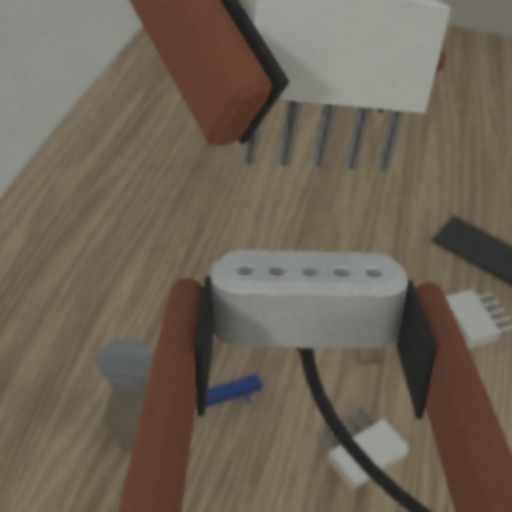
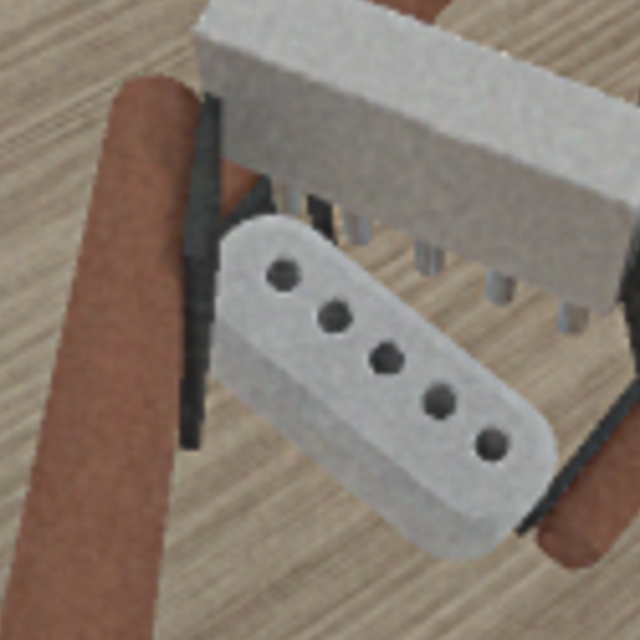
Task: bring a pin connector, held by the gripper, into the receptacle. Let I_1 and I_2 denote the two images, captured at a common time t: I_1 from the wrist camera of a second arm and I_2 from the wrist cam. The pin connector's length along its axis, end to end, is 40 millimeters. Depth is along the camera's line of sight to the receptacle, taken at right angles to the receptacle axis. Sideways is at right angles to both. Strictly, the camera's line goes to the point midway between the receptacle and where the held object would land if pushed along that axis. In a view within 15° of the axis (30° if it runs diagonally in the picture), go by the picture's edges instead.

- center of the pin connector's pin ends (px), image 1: (317, 164)
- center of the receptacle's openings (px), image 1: (309, 270)
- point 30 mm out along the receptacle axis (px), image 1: (316, 157)
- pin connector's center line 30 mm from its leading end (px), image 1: (344, 34)
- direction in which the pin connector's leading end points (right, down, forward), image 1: [-0.13, 0.82, 0.55]
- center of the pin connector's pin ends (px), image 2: (429, 262)
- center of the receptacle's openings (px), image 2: (387, 358)
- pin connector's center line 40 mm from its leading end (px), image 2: (430, 75)
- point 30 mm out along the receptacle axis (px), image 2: (414, 281)
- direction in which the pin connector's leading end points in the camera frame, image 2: [0.09, 0.50, 0.86]
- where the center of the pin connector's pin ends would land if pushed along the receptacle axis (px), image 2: (400, 341)
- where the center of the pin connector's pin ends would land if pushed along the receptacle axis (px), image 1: (311, 276)
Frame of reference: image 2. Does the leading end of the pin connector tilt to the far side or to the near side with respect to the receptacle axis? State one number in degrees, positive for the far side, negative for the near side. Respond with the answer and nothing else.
-2
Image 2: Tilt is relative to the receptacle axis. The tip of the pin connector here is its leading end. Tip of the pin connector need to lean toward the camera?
No
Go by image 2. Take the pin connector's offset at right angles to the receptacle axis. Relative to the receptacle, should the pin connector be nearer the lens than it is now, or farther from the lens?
Nearer
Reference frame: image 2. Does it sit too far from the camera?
Yes.
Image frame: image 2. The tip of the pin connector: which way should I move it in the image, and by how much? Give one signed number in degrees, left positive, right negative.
8°
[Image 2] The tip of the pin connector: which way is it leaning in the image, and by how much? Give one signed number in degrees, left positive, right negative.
-8°
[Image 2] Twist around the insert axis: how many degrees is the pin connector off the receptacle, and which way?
14°, counterclockwise
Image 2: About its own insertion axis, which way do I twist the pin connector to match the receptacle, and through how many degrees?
Clockwise, through 14 degrees.
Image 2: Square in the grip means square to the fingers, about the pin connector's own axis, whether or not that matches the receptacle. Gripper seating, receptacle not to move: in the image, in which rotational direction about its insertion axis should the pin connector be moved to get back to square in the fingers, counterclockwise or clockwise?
Counterclockwise
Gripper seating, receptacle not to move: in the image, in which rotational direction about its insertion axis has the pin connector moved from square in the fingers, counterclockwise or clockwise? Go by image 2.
Clockwise
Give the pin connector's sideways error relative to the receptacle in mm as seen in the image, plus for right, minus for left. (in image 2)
+0.8 mm
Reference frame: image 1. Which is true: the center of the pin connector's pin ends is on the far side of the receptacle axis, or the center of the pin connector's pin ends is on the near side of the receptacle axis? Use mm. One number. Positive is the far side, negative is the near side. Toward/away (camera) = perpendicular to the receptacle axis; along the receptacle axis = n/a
-2.7
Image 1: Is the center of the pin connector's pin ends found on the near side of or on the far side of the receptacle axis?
near side
